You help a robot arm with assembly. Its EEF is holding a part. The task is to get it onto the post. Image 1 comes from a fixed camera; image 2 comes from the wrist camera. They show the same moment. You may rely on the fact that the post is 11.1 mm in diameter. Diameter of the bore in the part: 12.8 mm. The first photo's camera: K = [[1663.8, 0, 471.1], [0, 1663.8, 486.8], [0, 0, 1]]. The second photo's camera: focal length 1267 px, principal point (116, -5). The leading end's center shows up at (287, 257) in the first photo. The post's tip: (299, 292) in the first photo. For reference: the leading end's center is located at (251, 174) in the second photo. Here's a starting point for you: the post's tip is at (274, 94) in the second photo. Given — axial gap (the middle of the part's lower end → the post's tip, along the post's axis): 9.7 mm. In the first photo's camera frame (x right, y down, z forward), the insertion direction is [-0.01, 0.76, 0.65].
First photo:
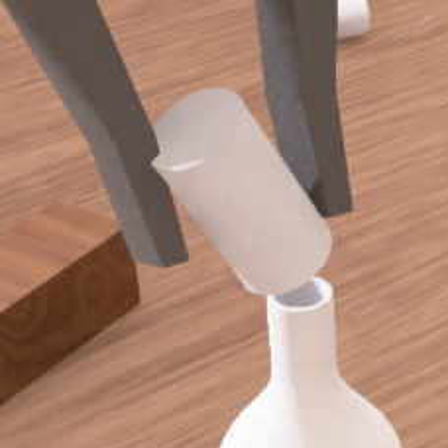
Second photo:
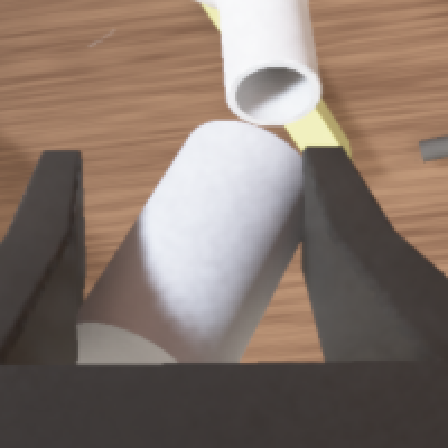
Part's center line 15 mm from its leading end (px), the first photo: (242, 195)
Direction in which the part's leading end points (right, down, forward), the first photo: [0.38, 0.53, 0.76]
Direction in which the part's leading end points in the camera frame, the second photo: [0.46, -0.58, 0.67]

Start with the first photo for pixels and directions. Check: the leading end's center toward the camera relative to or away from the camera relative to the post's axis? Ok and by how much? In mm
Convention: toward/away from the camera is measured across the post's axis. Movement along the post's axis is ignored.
4.1 mm toward
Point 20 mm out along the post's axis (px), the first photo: (292, 187)

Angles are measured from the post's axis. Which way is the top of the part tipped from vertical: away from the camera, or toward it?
toward

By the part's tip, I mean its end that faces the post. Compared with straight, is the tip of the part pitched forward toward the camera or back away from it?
The tip is pitched back away from the camera.

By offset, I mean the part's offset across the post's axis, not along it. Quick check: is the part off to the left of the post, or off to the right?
It's off to the left.

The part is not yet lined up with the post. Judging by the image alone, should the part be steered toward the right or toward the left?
Toward the right
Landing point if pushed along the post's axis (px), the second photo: (245, 112)
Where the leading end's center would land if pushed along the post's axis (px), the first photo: (290, 306)
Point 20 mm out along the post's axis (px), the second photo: (290, 229)

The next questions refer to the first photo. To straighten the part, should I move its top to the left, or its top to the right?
Top to the right

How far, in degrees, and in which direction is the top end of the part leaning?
25° to the left

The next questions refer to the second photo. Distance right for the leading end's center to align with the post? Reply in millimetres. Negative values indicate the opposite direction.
3.5
